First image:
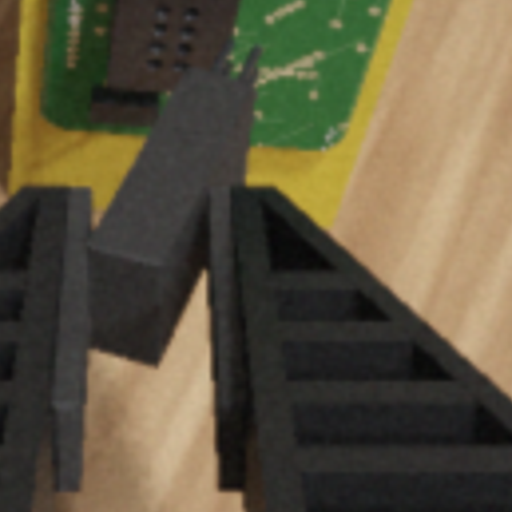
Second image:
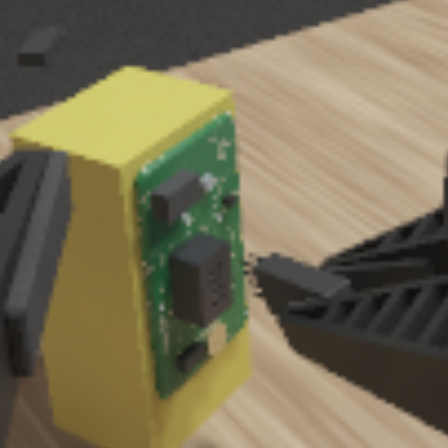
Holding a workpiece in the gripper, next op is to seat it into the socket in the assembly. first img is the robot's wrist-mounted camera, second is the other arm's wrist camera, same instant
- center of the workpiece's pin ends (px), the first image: (241, 80)
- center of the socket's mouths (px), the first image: (172, 39)
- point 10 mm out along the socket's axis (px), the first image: (170, 125)
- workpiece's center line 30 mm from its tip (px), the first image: (129, 296)
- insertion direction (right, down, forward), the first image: [0.02, -0.78, 0.62]
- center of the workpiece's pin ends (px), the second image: (252, 274)
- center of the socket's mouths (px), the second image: (217, 285)
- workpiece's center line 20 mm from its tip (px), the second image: (309, 297)
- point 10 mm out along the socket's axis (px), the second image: (256, 298)
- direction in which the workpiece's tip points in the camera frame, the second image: [-0.57, -0.10, 0.82]
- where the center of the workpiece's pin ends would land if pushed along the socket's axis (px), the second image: (234, 268)
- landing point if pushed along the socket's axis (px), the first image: (240, 41)
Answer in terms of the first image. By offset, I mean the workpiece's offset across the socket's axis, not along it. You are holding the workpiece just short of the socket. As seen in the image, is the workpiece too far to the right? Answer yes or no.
Yes
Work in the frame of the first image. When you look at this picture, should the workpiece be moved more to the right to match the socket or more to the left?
left
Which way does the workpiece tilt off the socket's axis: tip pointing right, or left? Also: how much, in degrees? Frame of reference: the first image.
right, 17.5 deg
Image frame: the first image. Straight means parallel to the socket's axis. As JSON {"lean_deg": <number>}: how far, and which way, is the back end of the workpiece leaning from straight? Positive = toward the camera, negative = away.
{"lean_deg": 16.1}
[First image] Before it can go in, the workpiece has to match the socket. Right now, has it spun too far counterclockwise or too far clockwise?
counterclockwise
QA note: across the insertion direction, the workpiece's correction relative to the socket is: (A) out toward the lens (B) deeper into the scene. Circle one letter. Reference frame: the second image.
A
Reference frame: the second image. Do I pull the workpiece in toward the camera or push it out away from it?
Pull it in toward the camera, 4.4 mm.
